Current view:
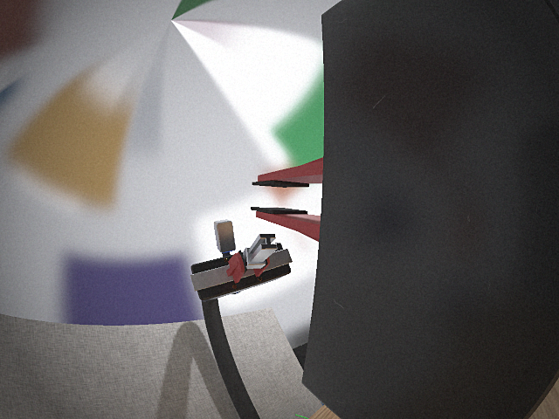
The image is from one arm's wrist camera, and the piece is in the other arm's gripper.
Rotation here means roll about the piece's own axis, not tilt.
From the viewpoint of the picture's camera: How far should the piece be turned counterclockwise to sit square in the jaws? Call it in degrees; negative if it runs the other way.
13.7
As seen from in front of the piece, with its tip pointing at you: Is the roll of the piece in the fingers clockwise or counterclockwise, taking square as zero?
Clockwise
